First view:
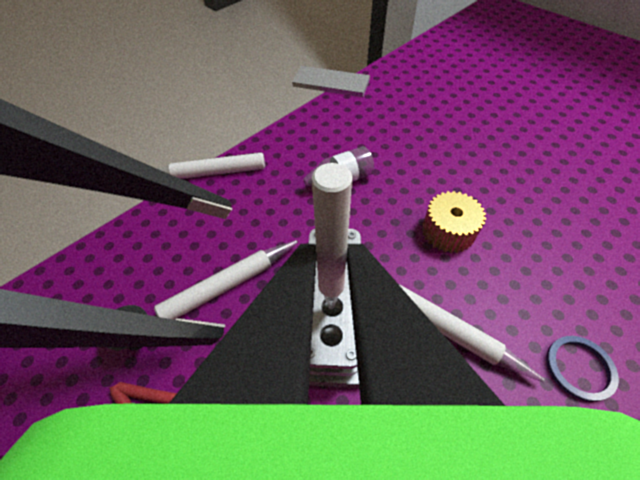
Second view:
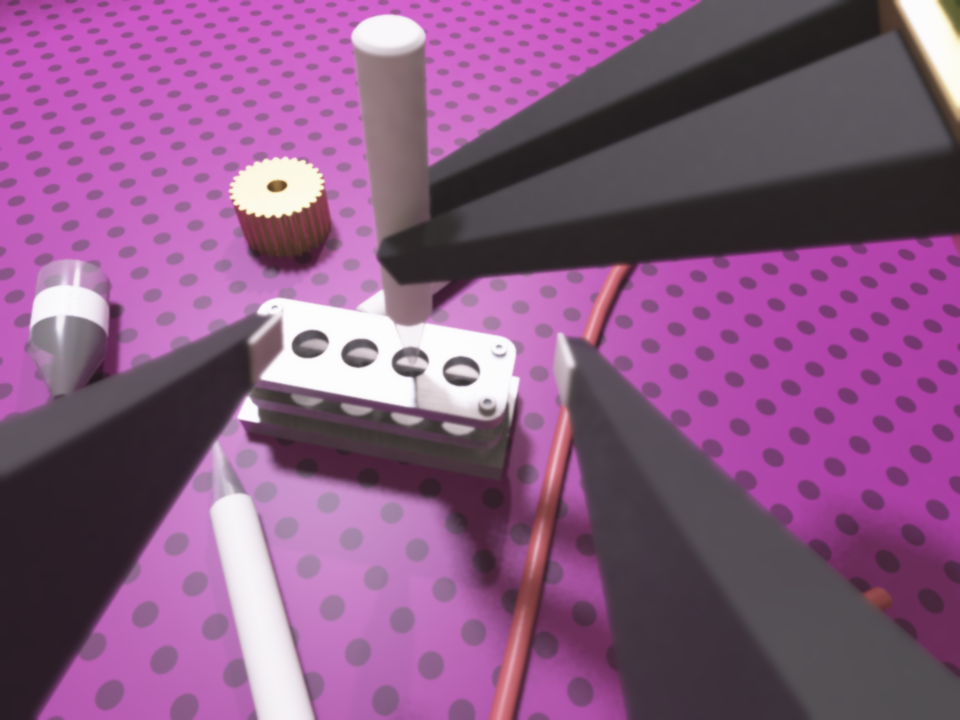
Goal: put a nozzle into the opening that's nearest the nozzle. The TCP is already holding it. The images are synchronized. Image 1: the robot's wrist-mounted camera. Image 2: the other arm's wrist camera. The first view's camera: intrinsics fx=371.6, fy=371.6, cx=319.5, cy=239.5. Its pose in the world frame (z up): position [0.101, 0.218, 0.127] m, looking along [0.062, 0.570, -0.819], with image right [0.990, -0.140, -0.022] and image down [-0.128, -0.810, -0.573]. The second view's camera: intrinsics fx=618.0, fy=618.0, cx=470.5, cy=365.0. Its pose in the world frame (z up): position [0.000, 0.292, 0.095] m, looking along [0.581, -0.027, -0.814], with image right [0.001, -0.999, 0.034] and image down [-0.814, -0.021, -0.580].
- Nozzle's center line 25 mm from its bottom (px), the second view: x=408, y=311
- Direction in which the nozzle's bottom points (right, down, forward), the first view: [0.02, 0.57, 0.82]
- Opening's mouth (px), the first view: x=332, y=306
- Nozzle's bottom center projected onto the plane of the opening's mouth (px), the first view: x=331, y=308
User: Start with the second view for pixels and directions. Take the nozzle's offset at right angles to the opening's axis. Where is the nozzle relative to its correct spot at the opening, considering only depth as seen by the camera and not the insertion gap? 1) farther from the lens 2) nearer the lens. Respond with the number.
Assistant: 2
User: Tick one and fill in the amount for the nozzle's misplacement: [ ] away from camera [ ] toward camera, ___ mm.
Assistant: Toward camera, 1 mm
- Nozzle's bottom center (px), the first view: x=331, y=307
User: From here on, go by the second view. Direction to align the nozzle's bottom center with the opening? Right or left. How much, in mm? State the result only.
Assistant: Left, 1 mm
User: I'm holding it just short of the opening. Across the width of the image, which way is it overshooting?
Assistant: To the right.
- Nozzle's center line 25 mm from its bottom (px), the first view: x=331, y=286
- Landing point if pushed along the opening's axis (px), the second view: x=412, y=364
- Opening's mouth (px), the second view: x=410, y=361
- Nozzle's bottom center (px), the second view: x=412, y=361
